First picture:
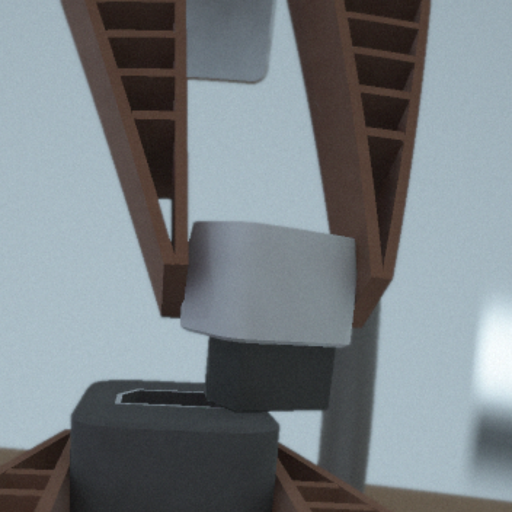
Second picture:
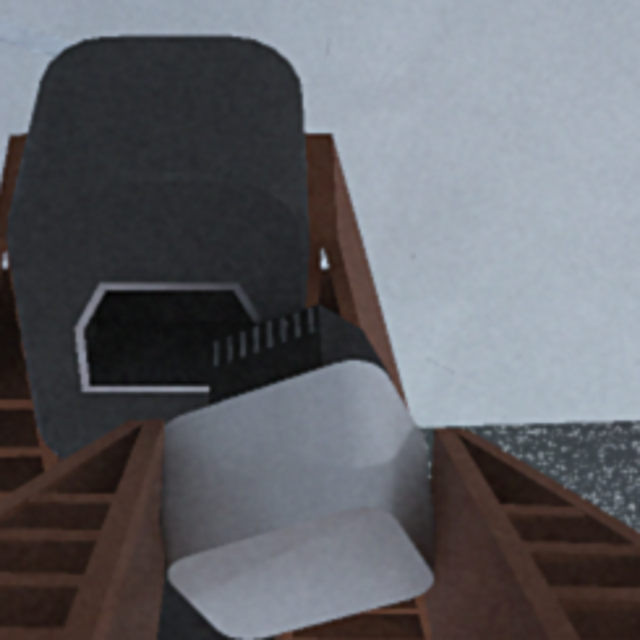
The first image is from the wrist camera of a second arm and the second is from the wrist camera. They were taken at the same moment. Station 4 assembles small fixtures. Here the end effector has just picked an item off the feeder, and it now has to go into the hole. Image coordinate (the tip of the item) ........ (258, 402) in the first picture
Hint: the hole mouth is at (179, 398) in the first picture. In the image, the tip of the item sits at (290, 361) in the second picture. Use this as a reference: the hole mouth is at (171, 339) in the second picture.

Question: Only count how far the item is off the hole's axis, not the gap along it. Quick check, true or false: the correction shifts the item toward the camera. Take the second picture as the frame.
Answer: True

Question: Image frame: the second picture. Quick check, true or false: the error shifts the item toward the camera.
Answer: False

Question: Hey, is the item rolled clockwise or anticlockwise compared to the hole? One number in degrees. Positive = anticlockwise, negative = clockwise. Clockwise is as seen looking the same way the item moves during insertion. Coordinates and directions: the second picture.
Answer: 27

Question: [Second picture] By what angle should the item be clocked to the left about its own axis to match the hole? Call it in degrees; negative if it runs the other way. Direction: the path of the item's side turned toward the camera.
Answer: -27
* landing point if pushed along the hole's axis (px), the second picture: (289, 358)
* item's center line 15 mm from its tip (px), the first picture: (267, 310)
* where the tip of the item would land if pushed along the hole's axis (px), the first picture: (258, 405)
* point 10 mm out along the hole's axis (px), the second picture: (167, 408)
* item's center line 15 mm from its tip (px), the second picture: (296, 470)

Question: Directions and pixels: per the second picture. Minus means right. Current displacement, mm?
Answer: -12.7 mm

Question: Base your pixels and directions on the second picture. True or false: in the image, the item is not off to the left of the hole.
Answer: True

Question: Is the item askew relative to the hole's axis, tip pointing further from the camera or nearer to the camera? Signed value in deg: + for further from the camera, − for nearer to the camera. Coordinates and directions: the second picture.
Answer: -2

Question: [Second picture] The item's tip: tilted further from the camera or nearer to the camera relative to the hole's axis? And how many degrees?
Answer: 2 degrees nearer
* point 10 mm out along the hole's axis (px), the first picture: (182, 337)

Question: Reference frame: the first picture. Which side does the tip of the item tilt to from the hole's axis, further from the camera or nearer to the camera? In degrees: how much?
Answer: 2 degrees further

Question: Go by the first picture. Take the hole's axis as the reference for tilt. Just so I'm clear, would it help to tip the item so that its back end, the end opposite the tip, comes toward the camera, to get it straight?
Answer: No
